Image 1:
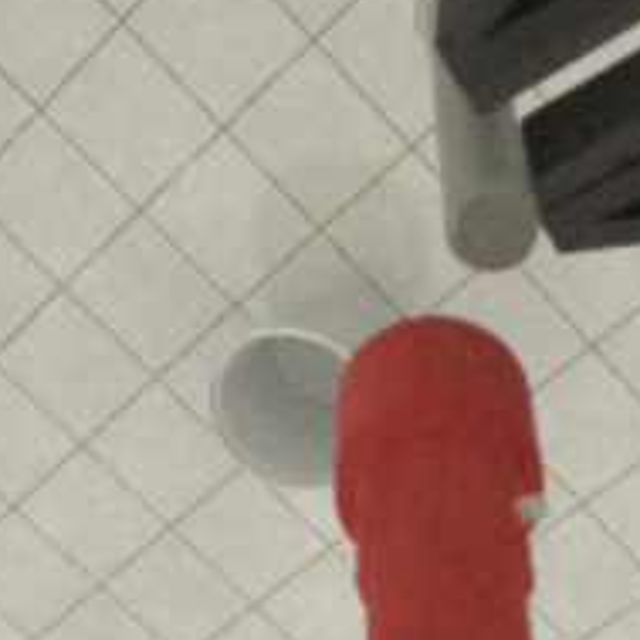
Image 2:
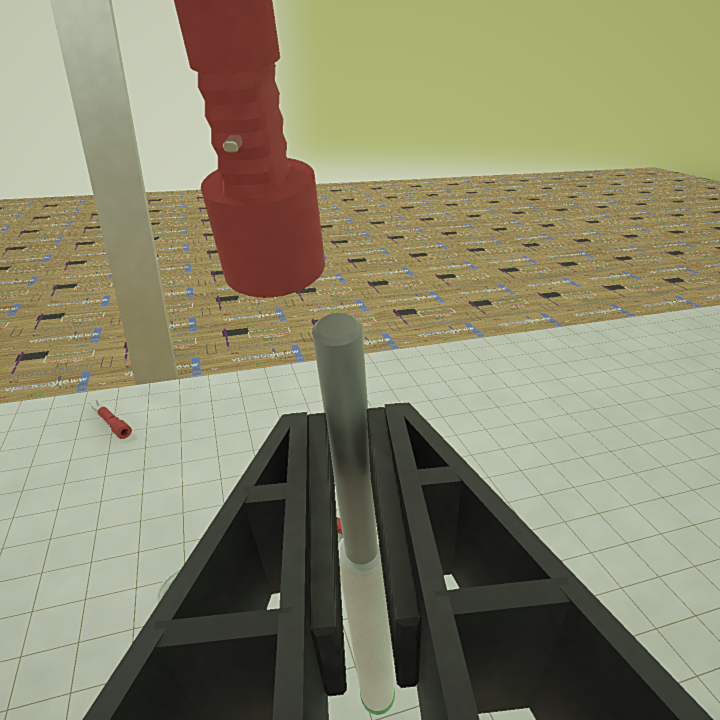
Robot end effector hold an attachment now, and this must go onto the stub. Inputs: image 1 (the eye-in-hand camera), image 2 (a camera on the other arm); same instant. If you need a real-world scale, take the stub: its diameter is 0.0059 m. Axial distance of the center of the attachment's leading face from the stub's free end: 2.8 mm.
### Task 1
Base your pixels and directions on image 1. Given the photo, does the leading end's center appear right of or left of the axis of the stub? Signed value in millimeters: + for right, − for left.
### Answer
-4.8

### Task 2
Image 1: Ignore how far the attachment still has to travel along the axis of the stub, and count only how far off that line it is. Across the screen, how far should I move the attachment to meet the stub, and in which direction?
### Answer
4.8 mm to the right
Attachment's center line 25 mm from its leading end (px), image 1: [447, 610]
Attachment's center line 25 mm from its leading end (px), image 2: [231, 39]
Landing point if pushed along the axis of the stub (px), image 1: [433, 386]
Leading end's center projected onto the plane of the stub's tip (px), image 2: [278, 288]
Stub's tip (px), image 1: [492, 231]
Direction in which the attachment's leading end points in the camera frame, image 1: [-0.08, -0.57, 0.82]
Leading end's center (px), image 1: [434, 405]
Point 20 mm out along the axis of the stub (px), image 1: [512, 364]
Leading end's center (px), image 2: [275, 269]

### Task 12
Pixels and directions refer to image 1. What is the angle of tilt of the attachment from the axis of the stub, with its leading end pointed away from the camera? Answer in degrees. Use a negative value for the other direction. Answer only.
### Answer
0

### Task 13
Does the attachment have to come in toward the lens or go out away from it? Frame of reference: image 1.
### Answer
in

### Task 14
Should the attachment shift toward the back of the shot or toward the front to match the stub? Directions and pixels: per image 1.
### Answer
Toward the front
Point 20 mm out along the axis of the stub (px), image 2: [317, 152]
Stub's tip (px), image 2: [336, 325]
